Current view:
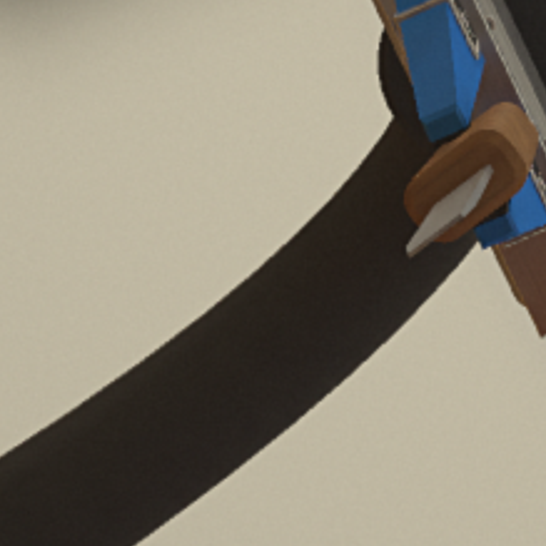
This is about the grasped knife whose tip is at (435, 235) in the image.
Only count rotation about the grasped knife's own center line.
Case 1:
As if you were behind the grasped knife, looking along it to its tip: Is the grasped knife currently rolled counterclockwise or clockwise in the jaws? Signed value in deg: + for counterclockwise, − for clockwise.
-13

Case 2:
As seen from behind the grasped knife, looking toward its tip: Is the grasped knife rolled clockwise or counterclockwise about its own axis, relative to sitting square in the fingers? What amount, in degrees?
clockwise, 13°
